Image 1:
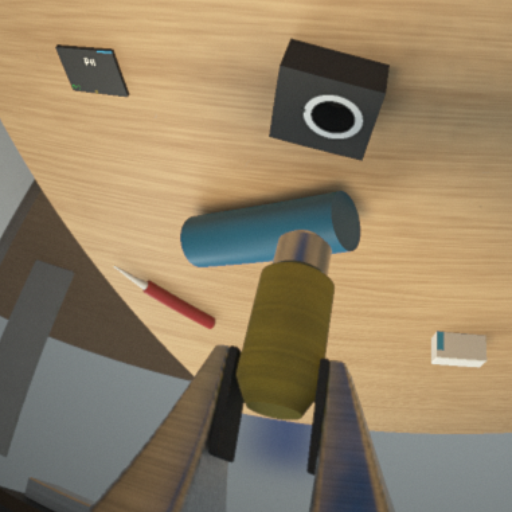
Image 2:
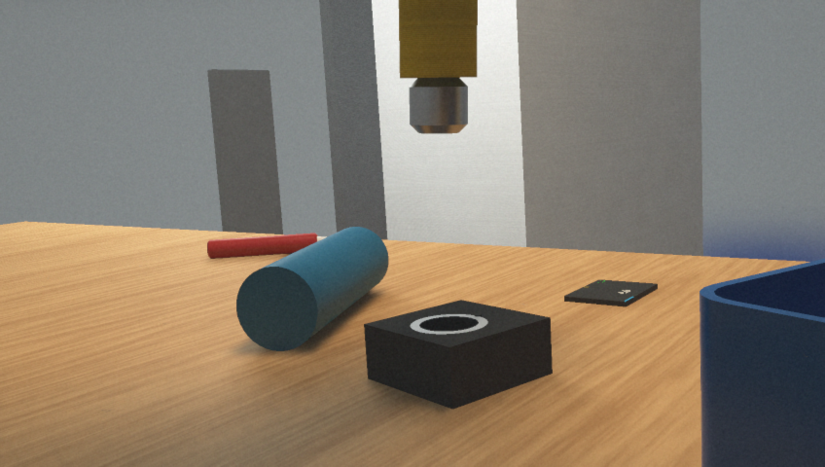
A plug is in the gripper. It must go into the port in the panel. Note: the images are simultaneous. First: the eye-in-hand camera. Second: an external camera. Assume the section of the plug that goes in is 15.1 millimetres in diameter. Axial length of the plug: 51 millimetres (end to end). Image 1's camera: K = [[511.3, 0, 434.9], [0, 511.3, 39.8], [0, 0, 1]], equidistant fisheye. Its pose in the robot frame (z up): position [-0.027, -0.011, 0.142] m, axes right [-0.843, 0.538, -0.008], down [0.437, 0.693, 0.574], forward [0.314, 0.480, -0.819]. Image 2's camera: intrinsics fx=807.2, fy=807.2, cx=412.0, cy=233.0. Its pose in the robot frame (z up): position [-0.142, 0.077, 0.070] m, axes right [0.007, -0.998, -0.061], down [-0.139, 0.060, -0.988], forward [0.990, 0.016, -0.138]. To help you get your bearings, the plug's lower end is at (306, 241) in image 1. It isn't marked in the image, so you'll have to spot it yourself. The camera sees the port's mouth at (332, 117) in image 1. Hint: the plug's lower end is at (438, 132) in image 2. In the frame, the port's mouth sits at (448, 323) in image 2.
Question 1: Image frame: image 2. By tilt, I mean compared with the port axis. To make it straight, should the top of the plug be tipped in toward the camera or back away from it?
It should be tipped 3 degrees back away from the camera.
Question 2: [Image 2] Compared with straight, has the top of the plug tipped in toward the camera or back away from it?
It has tipped 3 degrees in toward the camera.
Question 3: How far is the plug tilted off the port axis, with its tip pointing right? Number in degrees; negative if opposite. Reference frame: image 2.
-3
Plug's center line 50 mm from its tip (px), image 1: (274, 409)
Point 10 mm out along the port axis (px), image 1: (328, 138)
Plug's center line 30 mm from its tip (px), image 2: (438, 13)
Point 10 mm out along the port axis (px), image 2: (446, 287)
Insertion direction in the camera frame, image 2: [0.06, 0.99, 0.14]
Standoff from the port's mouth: 50.9 mm
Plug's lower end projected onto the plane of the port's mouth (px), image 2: (449, 323)
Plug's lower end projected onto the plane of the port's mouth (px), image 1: (332, 117)
